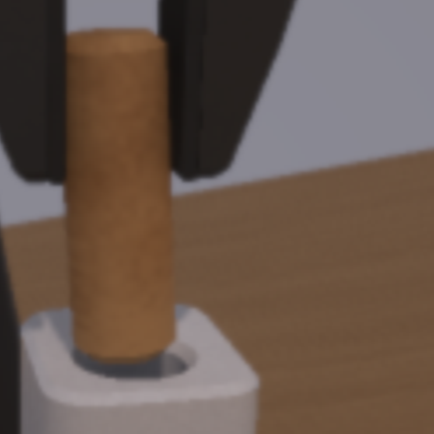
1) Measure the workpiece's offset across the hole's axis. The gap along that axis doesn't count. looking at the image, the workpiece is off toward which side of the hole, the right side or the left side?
the left side
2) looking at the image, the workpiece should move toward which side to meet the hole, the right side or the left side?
the right side
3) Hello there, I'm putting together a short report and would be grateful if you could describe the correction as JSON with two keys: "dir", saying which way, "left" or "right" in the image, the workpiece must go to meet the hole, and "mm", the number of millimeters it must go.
{"dir": "right", "mm": 1}
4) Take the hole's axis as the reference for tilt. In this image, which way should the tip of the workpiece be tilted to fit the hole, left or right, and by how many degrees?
Left, 3.7 degrees
